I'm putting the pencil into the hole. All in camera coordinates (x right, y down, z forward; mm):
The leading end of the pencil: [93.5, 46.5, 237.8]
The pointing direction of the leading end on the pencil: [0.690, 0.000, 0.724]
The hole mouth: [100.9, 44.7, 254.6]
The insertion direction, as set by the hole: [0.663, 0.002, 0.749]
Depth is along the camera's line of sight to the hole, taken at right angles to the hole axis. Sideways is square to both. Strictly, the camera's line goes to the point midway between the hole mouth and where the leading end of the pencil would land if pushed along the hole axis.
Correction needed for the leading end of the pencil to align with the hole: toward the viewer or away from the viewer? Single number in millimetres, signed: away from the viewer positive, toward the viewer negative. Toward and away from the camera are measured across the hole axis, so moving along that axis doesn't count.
4.2
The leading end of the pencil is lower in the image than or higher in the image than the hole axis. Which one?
lower
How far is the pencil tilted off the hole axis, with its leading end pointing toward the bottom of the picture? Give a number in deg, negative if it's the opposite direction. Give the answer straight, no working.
1
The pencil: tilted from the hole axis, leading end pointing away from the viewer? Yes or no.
no
